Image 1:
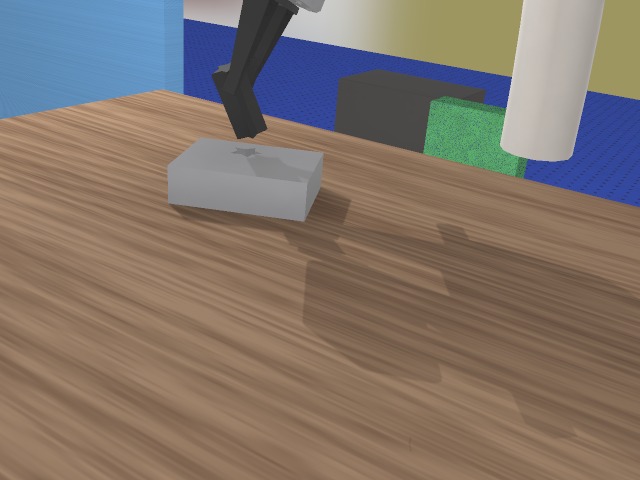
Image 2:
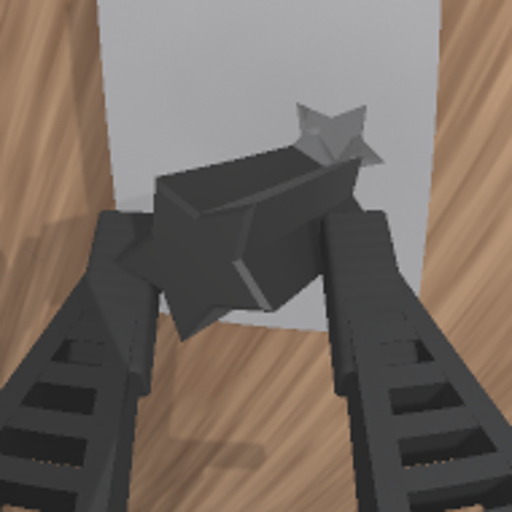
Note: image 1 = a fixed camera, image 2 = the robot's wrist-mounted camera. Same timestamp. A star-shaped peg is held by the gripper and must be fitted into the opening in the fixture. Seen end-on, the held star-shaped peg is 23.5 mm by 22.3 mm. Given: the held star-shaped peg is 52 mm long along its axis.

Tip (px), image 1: (252, 132)
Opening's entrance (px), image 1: (246, 151)
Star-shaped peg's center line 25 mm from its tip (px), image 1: (240, 102)
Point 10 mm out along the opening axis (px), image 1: (246, 138)
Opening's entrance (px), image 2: (331, 146)
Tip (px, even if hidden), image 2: (321, 198)
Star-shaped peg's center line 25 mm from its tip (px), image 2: (272, 223)
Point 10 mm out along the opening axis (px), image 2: (326, 167)
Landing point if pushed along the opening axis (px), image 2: (328, 163)
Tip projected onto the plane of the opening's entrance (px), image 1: (251, 152)

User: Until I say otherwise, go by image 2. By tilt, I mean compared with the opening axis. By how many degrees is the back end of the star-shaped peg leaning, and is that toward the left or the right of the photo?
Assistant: 16°, toward the left.

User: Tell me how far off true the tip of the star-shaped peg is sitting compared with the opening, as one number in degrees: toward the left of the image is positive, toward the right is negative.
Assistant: -16°

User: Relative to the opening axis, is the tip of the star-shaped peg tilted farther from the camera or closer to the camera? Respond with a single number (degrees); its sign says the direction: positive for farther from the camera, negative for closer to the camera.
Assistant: 18

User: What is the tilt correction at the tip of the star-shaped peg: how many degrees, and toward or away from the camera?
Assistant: 18° toward the camera

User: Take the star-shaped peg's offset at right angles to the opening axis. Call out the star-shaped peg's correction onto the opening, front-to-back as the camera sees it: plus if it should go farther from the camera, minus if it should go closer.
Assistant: -4.3 mm

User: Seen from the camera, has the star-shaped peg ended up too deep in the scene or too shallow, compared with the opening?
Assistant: Too deep

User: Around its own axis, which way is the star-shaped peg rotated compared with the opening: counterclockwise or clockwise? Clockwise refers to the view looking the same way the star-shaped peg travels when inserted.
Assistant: Clockwise
